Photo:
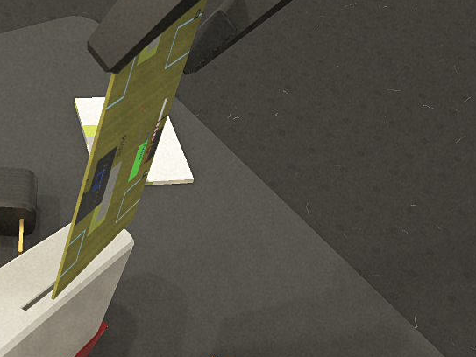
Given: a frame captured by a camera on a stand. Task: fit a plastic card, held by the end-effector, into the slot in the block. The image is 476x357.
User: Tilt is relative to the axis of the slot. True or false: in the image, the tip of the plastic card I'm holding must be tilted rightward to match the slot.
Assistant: False

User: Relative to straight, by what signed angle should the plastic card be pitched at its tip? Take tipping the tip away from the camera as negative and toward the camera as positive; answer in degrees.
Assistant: +9.6°

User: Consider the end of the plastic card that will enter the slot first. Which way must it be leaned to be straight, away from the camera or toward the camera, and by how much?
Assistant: Toward the camera, 9.6°

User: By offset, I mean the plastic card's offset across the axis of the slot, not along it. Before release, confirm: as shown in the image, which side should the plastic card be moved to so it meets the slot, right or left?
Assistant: Left

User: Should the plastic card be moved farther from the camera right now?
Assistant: Yes
